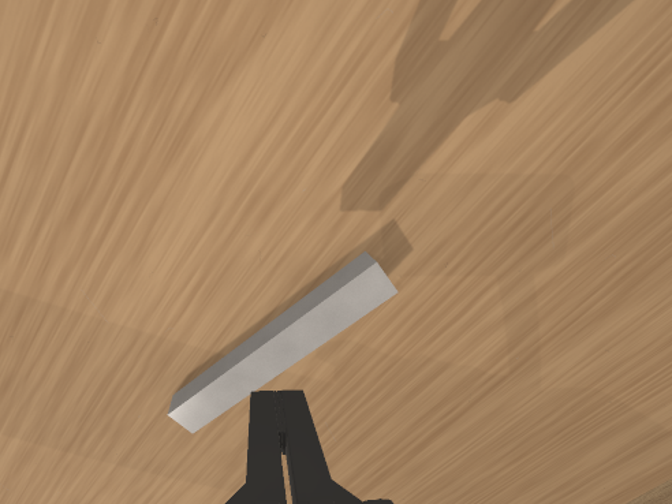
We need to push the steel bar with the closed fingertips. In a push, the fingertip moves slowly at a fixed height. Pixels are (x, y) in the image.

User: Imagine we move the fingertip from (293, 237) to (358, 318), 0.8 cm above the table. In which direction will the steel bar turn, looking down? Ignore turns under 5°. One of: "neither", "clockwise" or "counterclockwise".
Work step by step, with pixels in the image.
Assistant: In the image, it goes mostly down.
The center of mass is at (271, 350).
The push's line passes right of the center of mass.
Pushing down, right of the center of mass, turns it clockwise.
Answer: clockwise
